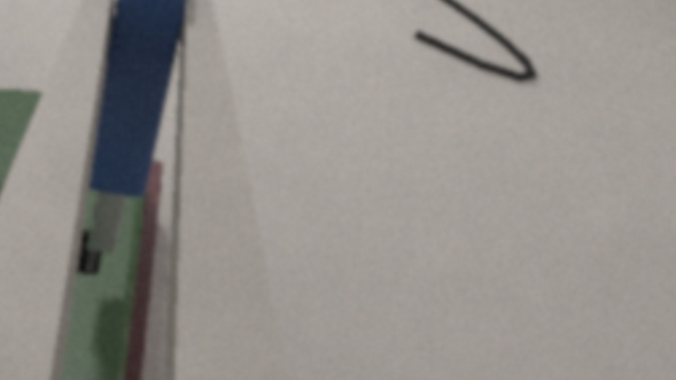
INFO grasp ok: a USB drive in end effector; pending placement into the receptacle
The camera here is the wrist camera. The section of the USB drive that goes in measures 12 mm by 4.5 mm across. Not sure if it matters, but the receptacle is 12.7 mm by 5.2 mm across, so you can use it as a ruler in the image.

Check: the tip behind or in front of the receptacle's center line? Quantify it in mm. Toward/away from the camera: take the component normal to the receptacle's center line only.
In front, 8.3 mm
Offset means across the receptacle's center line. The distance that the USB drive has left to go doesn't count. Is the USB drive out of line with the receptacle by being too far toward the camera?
Yes
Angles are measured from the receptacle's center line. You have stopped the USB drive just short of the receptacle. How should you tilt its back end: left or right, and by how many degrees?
Left, 7°
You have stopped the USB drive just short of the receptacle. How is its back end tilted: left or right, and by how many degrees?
Right, 7°
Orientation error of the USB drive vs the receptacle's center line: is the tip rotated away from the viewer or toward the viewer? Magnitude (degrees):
Away, 2°
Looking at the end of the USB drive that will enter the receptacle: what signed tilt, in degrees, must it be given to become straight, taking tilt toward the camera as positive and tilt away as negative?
2°
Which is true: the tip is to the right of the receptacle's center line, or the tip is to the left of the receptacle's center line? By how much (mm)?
Right, 2.6 mm
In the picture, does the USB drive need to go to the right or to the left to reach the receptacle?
It needs to go to the left.
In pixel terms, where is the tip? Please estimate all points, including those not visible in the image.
(103, 229)
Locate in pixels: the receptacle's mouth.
(87, 251)
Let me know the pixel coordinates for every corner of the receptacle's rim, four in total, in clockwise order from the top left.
(77, 229), (105, 231), (98, 275), (67, 272)
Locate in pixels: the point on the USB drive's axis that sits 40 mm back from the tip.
(148, 13)
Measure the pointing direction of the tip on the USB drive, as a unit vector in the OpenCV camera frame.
[-0.19, 0.88, 0.44]
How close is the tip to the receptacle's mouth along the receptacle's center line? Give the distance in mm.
10.6 mm
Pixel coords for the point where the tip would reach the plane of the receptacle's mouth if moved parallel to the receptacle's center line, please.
(101, 282)
